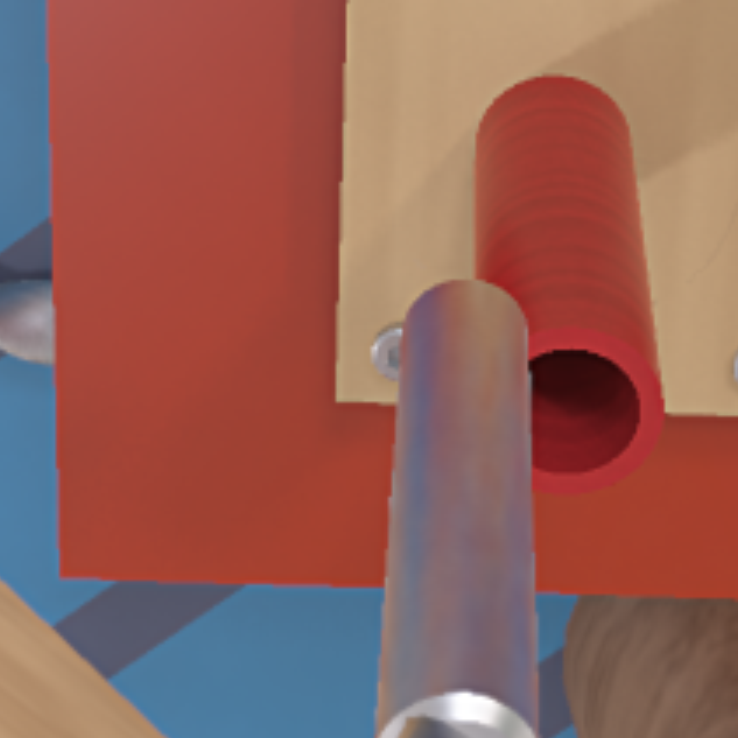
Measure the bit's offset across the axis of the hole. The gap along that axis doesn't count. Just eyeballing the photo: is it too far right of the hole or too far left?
It's too far left.

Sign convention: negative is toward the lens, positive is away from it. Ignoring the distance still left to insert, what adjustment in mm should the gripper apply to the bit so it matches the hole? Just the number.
9.1

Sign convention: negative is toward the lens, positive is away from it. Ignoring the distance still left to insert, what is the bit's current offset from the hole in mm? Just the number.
-9.1
